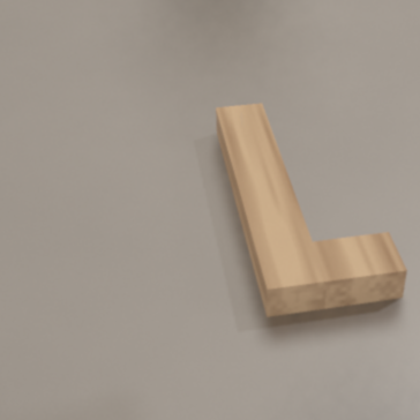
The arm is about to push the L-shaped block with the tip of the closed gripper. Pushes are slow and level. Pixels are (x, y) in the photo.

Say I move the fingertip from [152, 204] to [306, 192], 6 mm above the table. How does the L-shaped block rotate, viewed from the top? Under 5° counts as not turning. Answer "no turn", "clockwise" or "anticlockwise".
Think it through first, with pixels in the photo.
In the photo, it goes mostly right.
The center of mass is at [281, 210].
The push's line passes above the center of mass.
Pushing right, above the center of mass, turns it clockwise.
Answer: clockwise
